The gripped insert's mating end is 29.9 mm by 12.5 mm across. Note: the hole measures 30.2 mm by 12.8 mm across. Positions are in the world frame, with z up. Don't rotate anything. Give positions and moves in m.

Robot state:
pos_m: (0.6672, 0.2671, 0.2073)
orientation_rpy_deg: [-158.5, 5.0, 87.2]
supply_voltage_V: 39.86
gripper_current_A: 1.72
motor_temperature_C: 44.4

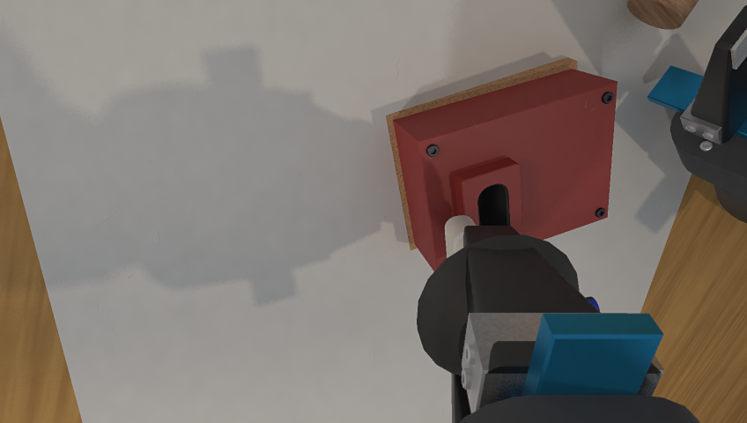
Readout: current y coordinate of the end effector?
0.2671
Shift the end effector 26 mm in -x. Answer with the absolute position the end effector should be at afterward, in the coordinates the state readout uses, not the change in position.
(0.6412, 0.2671, 0.2073)
